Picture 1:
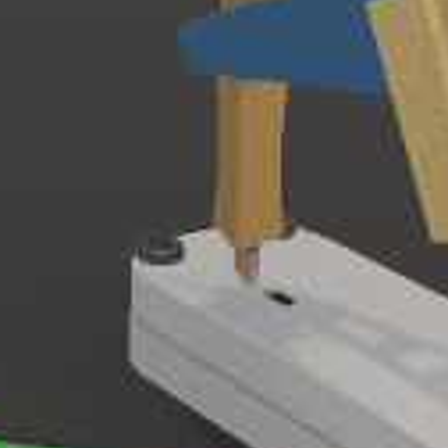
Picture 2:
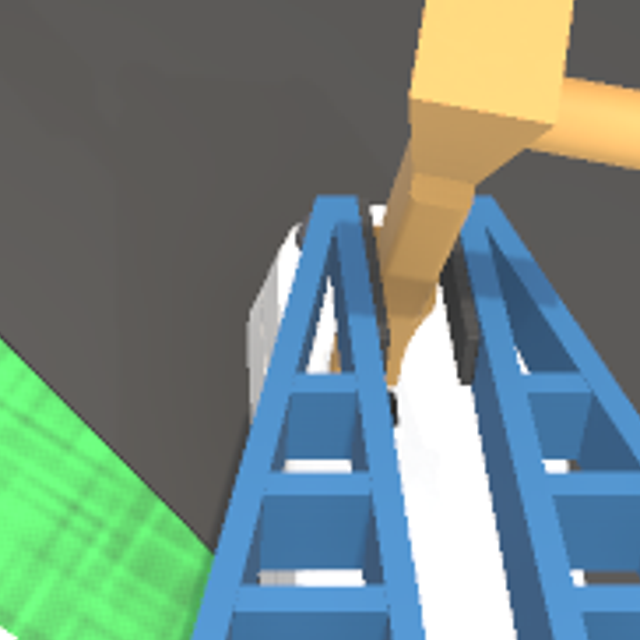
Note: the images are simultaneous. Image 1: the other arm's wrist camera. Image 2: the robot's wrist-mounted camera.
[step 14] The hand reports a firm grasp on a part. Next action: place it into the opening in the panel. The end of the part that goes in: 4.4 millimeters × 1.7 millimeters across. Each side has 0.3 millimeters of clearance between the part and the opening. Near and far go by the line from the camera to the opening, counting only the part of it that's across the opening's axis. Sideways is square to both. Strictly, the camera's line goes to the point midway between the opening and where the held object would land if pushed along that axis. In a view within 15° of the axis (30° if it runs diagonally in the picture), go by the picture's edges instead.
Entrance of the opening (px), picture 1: (281, 298)
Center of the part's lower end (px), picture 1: (246, 276)
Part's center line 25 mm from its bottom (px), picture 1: (250, 109)
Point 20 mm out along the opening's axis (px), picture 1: (291, 149)
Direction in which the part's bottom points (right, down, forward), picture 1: [-0.03, 0.79, 0.61]
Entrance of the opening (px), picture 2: (386, 408)
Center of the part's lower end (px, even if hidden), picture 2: (359, 368)
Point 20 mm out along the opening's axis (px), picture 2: (449, 318)
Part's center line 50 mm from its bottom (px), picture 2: (431, 190)
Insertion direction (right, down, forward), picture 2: [-0.18, 0.49, 0.85]
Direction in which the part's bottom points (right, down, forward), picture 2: [0.00, 0.33, 0.94]
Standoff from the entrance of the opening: 0.27 cm
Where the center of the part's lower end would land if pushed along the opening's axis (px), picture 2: (352, 380)
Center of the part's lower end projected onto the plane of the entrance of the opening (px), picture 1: (245, 295)
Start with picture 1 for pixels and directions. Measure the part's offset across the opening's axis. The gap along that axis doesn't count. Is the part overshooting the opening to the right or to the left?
left
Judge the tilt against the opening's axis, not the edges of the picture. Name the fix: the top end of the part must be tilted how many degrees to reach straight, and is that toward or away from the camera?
15 degrees away from the camera
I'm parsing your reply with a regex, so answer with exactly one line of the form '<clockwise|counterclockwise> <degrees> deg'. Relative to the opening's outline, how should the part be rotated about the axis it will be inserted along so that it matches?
counterclockwise 12 deg
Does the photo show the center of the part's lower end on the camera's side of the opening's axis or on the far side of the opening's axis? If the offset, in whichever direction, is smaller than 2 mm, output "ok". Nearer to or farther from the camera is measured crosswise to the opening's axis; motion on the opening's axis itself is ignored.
ok
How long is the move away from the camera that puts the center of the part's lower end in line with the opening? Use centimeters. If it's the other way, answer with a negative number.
-0.01
